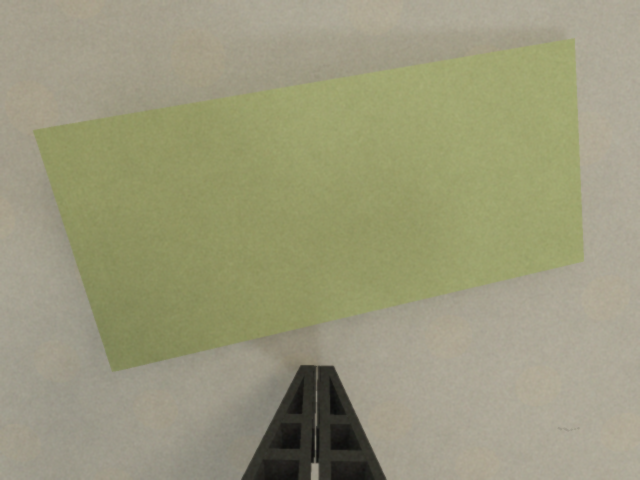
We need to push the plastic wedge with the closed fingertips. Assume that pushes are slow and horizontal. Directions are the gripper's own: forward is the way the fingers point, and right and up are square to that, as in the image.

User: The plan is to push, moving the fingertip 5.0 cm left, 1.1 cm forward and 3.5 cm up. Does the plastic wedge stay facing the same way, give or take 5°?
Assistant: No.

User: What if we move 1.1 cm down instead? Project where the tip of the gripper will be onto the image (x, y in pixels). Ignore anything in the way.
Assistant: (316, 410)

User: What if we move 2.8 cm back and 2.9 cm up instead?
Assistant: (316, 402)

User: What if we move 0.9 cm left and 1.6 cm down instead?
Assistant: (285, 421)
